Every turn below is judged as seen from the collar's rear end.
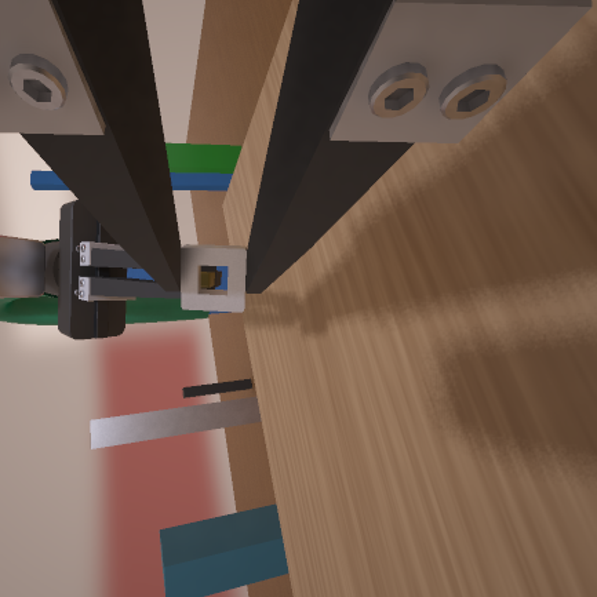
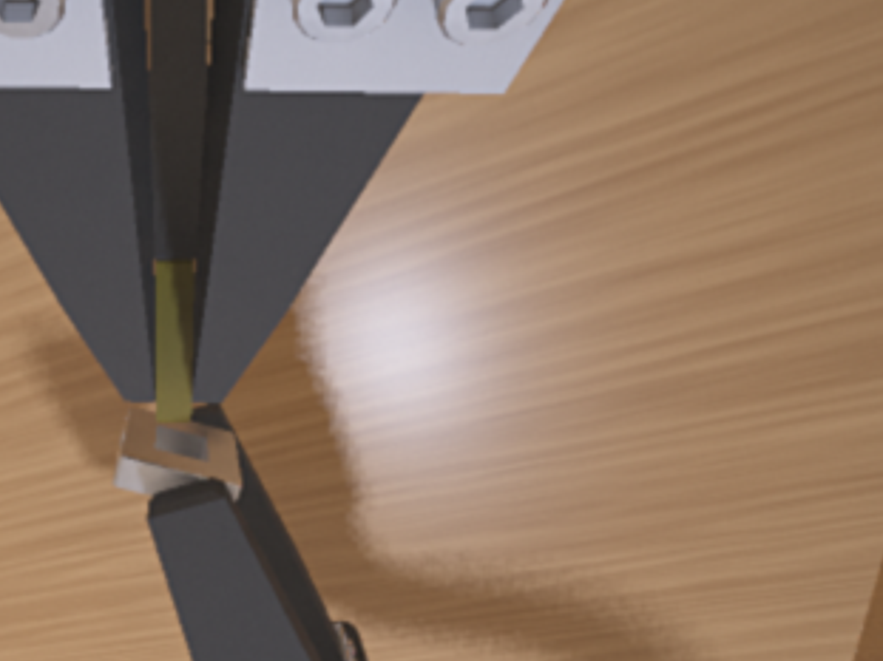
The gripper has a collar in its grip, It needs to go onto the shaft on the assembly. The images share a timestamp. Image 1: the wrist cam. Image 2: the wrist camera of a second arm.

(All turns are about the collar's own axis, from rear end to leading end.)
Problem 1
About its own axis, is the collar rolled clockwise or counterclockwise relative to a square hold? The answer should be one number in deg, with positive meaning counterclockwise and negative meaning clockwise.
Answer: 1
